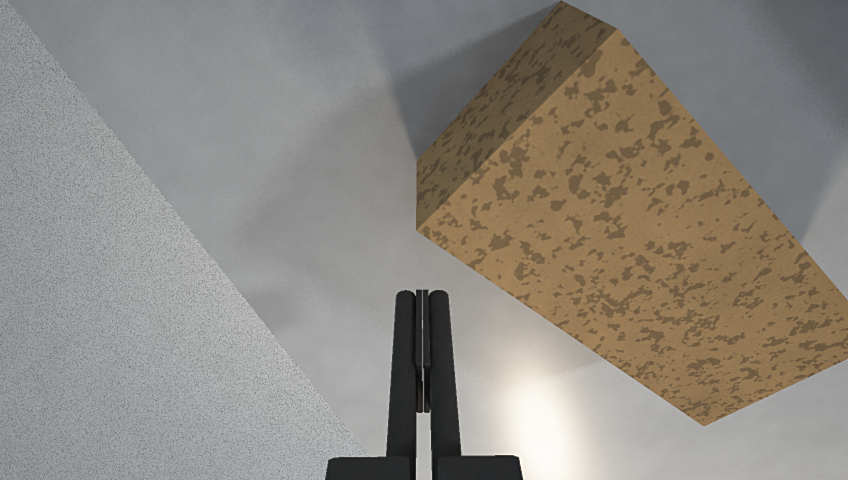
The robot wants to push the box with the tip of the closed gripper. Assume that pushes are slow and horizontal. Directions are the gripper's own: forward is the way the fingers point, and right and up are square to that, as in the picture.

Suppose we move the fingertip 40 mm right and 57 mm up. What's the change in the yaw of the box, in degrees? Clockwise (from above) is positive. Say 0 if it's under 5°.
30

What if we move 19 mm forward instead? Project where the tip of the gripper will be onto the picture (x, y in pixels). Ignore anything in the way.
(422, 276)

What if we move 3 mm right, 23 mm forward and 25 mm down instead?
(429, 317)

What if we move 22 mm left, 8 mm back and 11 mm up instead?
(351, 307)

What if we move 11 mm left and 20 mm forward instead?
(393, 274)

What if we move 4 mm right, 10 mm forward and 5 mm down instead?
(434, 304)

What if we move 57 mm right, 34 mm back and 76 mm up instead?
(753, 138)

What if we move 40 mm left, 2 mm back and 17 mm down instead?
(311, 352)
